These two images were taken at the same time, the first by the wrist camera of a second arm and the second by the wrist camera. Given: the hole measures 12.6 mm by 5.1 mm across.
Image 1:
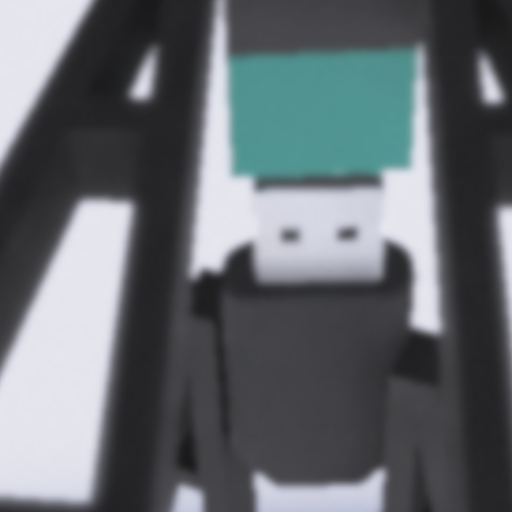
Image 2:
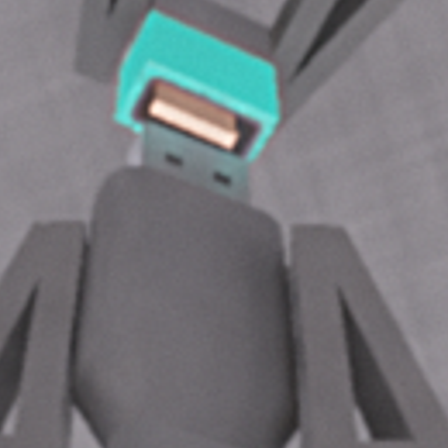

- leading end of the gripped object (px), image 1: (318, 172)
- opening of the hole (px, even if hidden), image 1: (318, 148)
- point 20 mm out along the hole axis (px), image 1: (317, 306)
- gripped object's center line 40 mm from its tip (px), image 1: (318, 443)
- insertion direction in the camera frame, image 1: [-0.01, -0.87, -0.50]
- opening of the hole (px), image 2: (197, 121)
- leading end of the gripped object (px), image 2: (189, 157)
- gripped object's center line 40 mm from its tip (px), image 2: (185, 422)
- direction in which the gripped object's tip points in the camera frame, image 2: [0.04, -0.60, 0.80]
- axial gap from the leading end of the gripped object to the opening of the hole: 4 mm
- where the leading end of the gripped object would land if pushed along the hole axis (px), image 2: (189, 135)
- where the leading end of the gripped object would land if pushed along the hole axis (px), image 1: (318, 134)
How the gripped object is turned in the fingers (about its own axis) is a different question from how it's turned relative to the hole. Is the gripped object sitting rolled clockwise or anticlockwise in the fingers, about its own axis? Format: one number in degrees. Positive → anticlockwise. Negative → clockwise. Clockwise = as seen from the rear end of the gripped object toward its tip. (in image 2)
-24
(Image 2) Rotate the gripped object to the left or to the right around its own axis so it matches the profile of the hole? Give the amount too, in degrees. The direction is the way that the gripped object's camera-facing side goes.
right, 2°
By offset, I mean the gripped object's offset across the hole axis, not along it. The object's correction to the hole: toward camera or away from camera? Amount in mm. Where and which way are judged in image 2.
Toward camera, 2 mm.
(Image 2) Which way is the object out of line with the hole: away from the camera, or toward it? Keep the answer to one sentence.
It is out of line away from the camera.
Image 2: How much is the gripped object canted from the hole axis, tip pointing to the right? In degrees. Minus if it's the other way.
0
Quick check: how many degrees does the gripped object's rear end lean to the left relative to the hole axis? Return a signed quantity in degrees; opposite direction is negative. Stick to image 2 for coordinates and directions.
0
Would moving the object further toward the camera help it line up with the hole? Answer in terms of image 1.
Yes
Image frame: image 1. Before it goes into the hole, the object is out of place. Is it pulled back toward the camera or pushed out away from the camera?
Pushed out
